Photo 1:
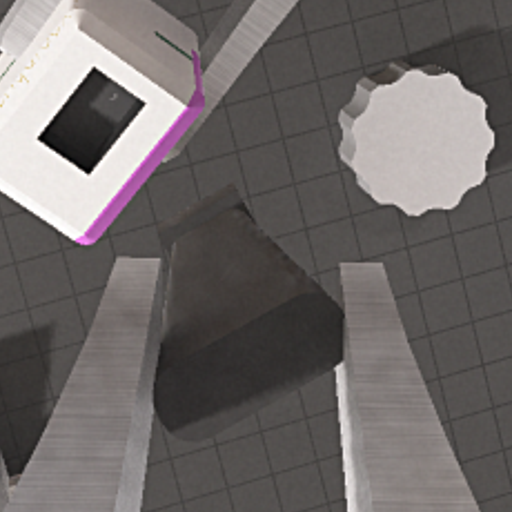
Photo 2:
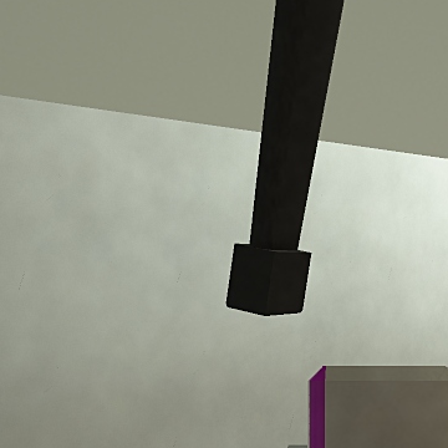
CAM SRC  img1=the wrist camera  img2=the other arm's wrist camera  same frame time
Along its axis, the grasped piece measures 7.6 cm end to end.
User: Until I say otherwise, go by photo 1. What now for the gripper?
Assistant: Swing the grasped piece's back end 16° away from the viewer, pivoting on its tip. Roll it 24° anticlockwise, as seen from its back end. Move the grasped piece 1.36 cm to the left and 1.07 cm toward the viewer. Then guide it straight in.
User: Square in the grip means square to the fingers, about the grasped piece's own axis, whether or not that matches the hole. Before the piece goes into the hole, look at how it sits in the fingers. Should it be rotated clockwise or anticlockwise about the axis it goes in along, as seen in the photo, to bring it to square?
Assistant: It should be rotated clockwise.
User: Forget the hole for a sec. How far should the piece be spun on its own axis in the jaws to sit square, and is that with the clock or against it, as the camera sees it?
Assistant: 30 degrees with the clock
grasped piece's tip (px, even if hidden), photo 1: (208, 226)
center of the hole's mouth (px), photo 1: (91, 121)
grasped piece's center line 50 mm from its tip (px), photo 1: (232, 303)
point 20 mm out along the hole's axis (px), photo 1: (87, 183)
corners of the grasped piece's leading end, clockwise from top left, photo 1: (159, 223), (231, 184), (256, 229), (184, 269)
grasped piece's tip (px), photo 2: (264, 310)
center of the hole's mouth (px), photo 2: (385, 368)
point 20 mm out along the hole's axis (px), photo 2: (385, 228)
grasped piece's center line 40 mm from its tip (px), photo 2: (307, 23)
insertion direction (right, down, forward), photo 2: [0.00, 1.00, -0.08]
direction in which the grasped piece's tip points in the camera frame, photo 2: [-0.16, 0.98, 0.14]
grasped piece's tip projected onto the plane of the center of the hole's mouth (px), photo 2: (264, 368)
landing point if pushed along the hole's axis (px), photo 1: (205, 199)
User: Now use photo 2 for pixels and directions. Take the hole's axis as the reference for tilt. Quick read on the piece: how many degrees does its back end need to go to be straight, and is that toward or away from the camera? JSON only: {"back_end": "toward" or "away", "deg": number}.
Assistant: {"back_end": "away", "deg": 13}
